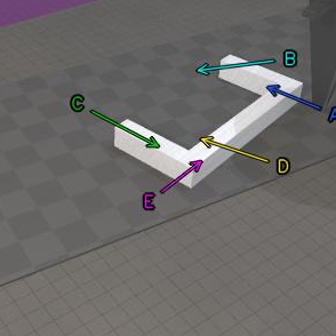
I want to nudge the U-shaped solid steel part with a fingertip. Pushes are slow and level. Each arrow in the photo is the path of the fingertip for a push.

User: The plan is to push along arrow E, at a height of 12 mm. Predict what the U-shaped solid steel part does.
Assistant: It slides along with almost no turn.
